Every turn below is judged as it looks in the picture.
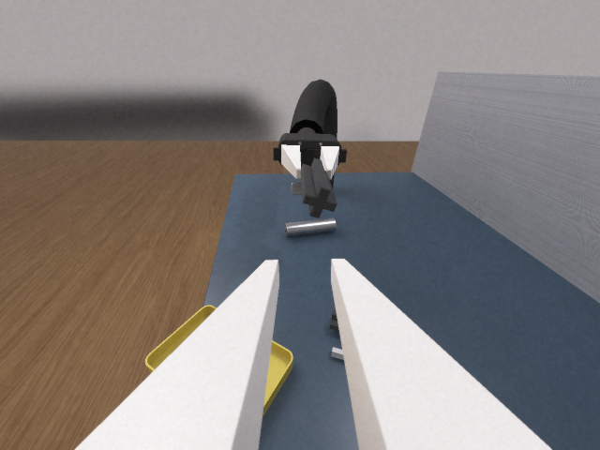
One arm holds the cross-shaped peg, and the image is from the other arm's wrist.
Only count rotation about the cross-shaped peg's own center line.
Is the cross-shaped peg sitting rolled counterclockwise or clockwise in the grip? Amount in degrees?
clockwise, 16 deg
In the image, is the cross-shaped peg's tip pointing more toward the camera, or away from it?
toward
